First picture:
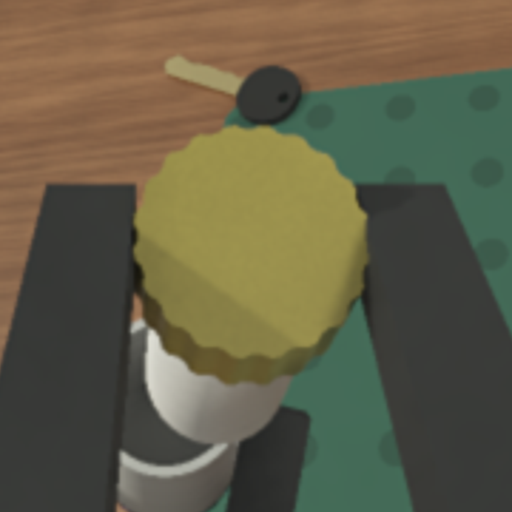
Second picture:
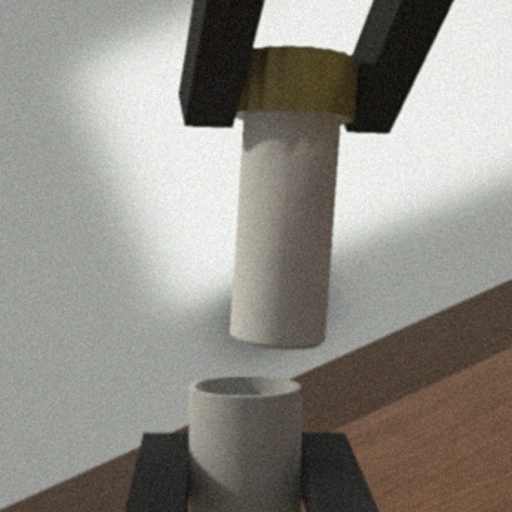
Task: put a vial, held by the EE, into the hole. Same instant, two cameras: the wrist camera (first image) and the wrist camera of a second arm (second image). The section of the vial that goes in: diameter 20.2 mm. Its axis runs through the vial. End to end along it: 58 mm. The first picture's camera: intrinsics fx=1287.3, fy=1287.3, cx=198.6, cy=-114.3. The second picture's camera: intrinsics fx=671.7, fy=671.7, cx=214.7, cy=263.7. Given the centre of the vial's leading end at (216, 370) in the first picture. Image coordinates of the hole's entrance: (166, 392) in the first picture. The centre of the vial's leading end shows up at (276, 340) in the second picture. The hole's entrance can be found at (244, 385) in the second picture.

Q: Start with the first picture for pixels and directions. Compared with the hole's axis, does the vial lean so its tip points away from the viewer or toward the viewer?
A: away

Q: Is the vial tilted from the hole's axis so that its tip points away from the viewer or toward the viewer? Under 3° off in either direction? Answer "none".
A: away

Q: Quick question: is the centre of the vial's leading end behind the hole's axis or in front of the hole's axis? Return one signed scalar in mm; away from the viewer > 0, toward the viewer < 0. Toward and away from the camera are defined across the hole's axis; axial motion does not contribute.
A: 0.1

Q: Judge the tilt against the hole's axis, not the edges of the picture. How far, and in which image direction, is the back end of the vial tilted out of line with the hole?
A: 3° to the right

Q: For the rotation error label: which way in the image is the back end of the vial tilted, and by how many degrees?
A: Right, 3°

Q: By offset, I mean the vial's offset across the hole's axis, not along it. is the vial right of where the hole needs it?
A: yes

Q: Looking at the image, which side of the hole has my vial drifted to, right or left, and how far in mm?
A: Right, 7.3 mm
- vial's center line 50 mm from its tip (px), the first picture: (245, 261)
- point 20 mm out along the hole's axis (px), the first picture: (163, 345)
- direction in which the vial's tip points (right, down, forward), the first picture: [-0.05, 0.56, 0.83]
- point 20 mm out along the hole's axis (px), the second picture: (243, 290)
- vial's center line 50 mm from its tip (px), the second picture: (292, 101)
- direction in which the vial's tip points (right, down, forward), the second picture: [-0.06, 0.99, 0.09]
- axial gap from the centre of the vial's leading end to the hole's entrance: 9.2 mm
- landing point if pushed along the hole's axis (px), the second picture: (277, 383)
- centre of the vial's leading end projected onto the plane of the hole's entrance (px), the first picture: (215, 391)
